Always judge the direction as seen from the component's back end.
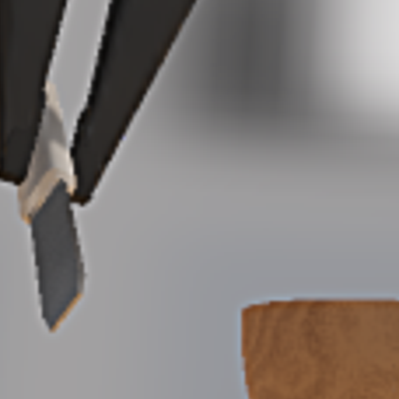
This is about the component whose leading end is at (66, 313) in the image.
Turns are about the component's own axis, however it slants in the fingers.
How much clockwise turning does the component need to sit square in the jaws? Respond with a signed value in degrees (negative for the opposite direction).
14.7

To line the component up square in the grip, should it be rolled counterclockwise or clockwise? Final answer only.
Clockwise
